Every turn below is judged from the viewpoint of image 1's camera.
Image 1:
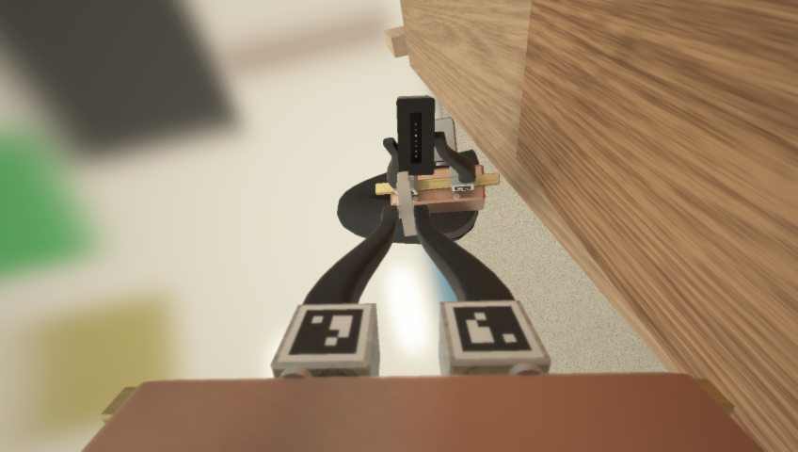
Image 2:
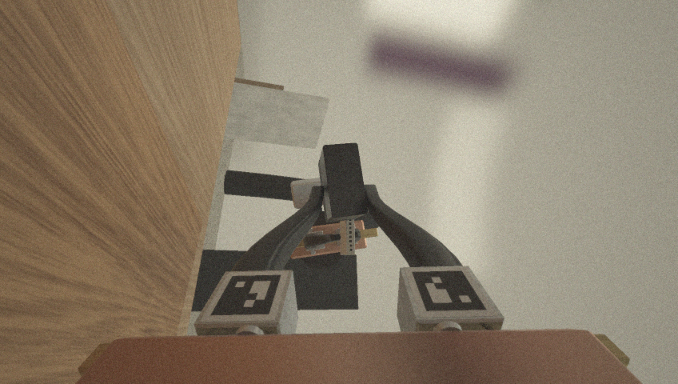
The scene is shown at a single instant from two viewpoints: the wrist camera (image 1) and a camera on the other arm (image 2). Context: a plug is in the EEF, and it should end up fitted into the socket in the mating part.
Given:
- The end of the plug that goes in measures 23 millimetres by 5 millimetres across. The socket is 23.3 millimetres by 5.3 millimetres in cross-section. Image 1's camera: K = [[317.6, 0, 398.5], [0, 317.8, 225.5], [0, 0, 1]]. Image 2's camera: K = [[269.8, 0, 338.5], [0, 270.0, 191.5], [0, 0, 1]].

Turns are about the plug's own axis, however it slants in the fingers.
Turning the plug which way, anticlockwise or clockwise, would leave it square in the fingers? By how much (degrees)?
7° clockwise
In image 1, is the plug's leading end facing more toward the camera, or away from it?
Away
